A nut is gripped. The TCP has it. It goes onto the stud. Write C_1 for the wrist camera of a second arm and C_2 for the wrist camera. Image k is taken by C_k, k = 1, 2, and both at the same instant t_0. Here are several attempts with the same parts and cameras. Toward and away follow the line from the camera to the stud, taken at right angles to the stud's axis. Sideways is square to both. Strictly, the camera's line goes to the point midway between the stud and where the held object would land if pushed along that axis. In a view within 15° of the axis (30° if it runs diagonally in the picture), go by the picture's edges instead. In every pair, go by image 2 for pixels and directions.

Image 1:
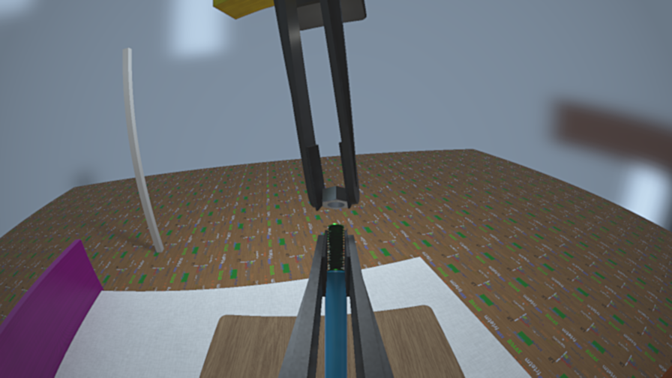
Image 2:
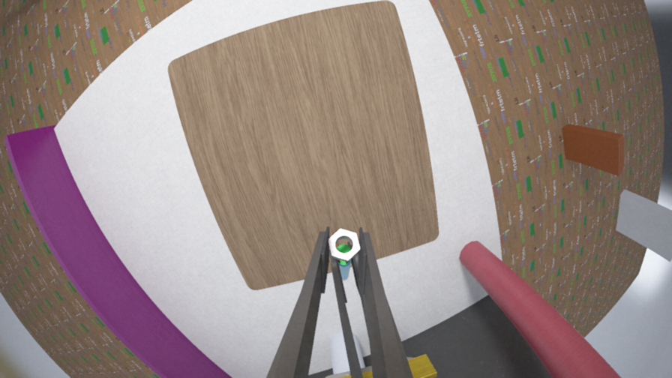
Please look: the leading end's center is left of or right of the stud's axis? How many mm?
0 mm
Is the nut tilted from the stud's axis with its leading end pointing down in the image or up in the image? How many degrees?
0°
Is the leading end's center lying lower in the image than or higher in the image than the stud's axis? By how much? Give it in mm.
0 mm
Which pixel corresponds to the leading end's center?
(344, 247)

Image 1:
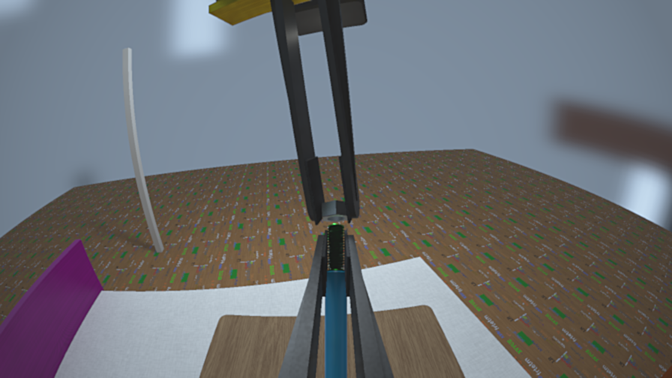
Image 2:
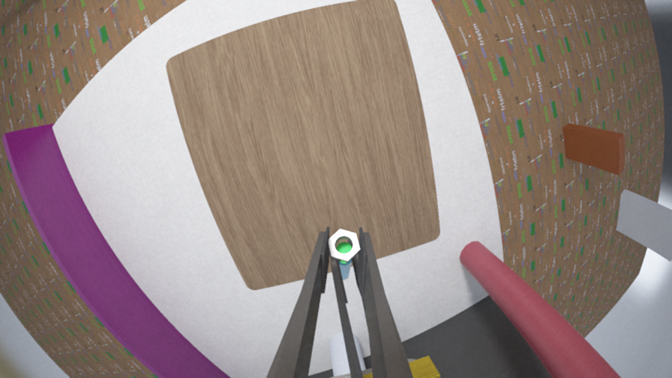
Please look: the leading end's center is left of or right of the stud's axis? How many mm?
0 mm
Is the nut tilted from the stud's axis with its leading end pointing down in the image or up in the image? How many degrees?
up, 2°
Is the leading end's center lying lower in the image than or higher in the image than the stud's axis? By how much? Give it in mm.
0 mm
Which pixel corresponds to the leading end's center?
(344, 247)

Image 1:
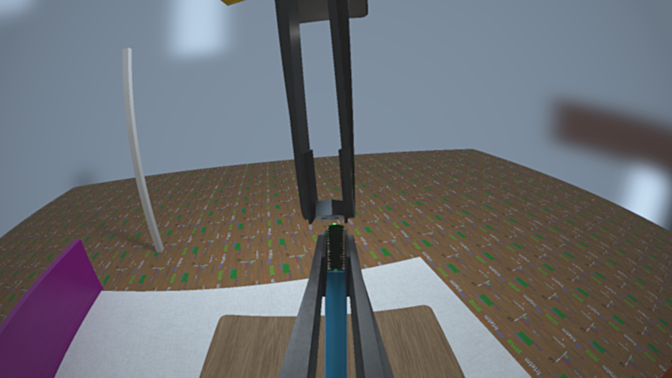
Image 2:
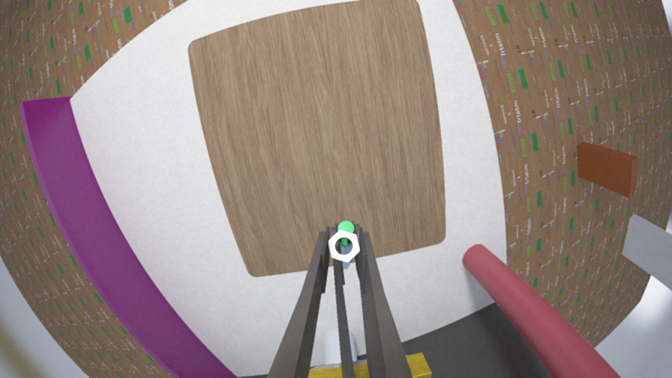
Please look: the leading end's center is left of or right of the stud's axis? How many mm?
left, 1 mm
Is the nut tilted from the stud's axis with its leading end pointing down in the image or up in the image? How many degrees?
up, 7°
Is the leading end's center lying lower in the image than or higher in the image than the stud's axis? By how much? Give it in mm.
lower, 10 mm
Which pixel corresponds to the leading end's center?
(344, 247)

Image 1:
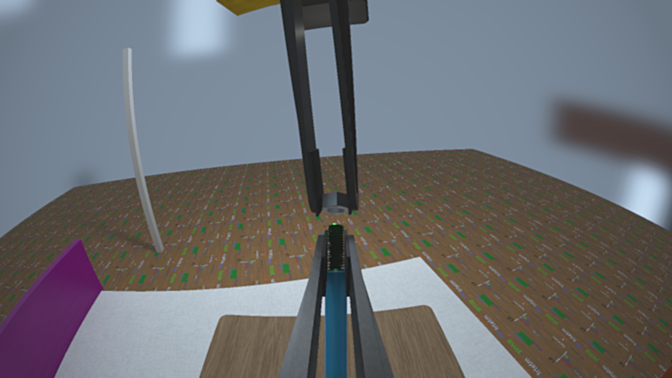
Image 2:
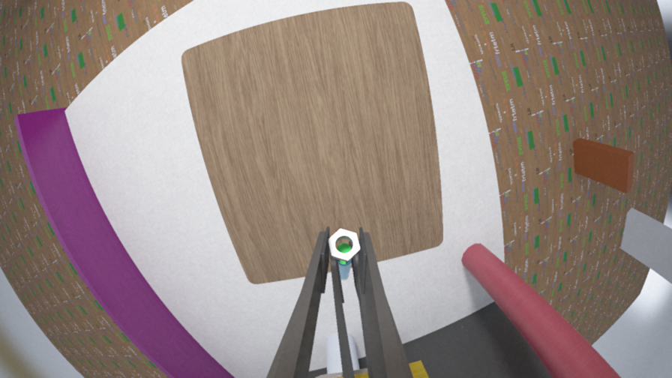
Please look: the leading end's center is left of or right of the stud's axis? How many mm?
0 mm
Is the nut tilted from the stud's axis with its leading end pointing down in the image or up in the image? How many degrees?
0°
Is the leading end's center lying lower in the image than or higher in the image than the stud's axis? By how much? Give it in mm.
0 mm
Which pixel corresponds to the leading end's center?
(344, 247)

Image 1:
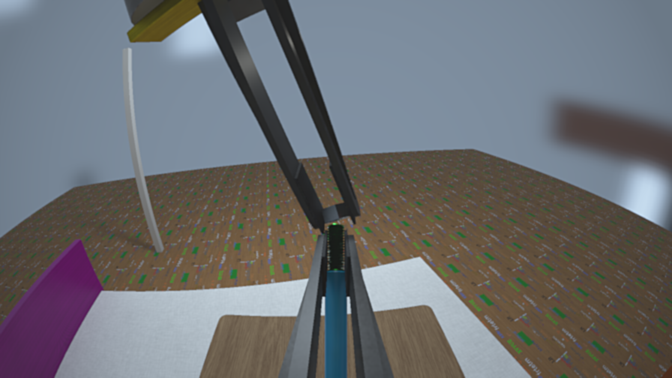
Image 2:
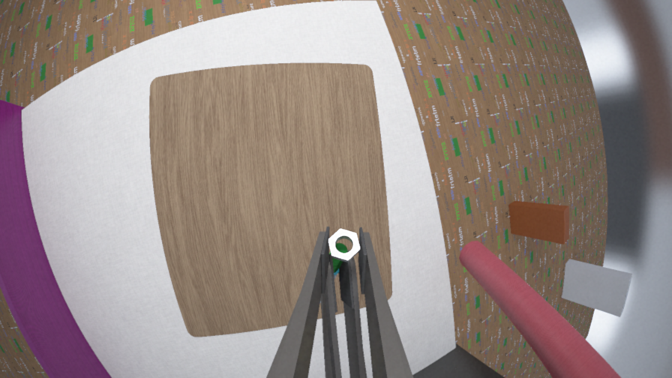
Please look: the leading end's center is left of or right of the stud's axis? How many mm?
right, 1 mm
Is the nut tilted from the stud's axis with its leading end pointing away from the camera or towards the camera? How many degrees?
away, 21°
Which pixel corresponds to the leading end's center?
(344, 247)

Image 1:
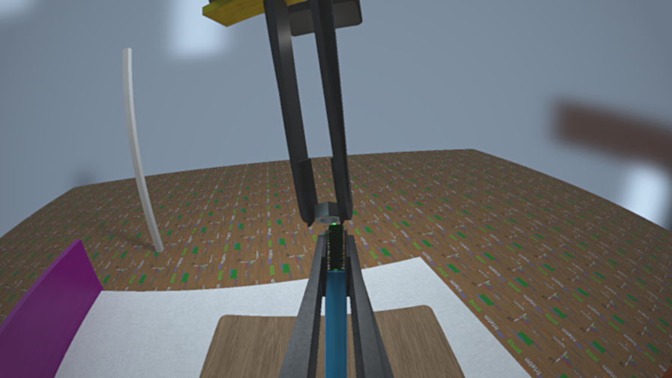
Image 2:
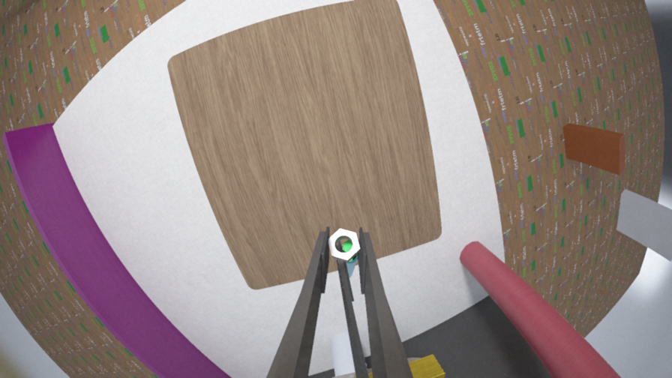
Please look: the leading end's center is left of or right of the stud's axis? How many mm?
left, 3 mm
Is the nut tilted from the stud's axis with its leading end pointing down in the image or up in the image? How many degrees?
down, 1°
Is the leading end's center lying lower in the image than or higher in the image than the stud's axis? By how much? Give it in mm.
lower, 1 mm
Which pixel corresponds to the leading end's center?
(344, 247)
